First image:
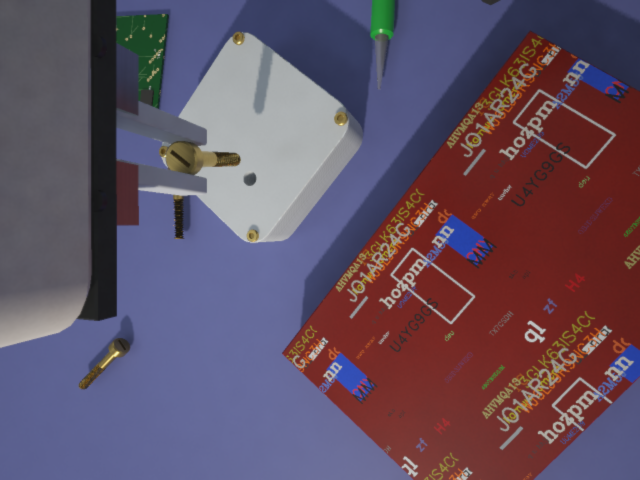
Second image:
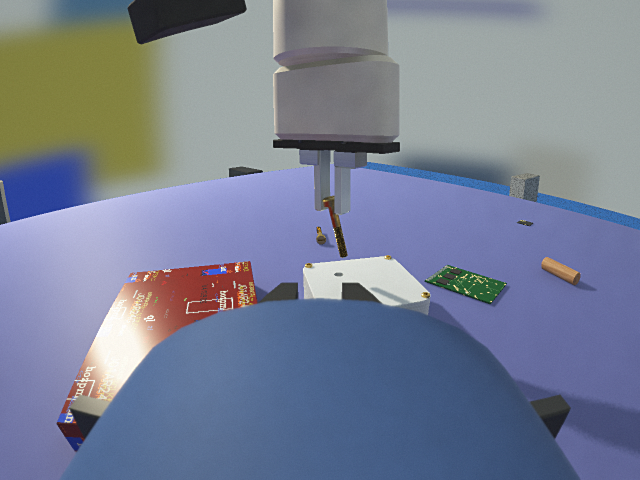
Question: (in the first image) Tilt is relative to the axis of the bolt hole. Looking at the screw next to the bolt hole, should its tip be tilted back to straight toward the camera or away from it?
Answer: Its tip should be tilted back toward the camera.
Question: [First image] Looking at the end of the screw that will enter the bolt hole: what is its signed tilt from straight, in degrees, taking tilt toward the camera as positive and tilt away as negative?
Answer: -11°
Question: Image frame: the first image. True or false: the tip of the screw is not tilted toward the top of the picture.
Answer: False
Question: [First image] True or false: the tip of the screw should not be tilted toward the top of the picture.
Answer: True
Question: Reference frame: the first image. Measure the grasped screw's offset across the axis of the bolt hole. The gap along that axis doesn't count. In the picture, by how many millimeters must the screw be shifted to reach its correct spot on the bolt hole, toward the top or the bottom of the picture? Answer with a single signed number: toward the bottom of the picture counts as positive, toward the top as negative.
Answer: +6.4 mm
